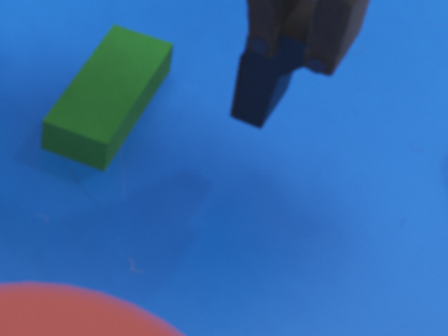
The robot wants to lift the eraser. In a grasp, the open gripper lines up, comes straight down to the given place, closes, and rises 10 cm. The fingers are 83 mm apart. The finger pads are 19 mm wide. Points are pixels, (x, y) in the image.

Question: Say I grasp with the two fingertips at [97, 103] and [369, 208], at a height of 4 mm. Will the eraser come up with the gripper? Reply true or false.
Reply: false
